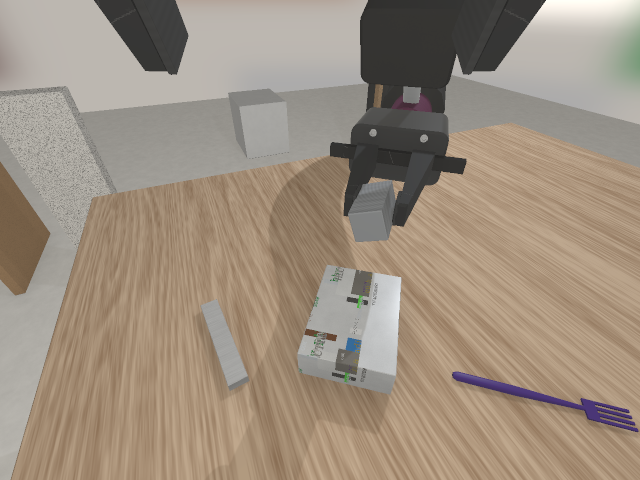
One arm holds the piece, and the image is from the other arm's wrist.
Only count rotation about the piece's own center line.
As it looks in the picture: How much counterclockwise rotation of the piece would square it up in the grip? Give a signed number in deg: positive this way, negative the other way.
-18
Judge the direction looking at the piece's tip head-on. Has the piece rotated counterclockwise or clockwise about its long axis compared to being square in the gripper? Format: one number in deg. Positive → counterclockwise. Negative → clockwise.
18
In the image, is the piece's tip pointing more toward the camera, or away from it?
Toward
